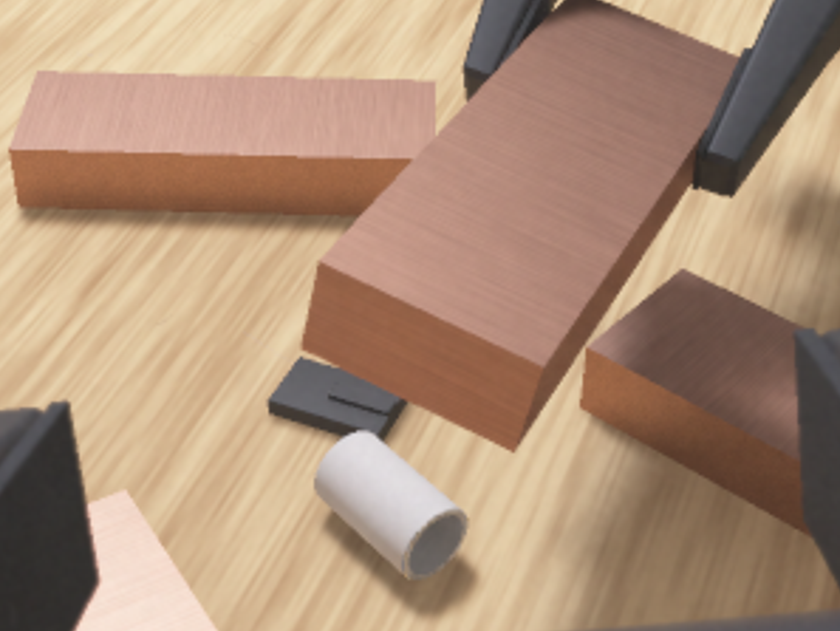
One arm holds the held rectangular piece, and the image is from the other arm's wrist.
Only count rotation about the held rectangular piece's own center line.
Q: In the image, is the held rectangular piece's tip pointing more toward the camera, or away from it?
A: toward
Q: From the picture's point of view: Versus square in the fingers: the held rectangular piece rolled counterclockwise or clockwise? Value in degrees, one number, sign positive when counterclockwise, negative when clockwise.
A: -4
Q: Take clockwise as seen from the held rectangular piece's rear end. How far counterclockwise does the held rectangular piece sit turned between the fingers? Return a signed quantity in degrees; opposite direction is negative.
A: 4
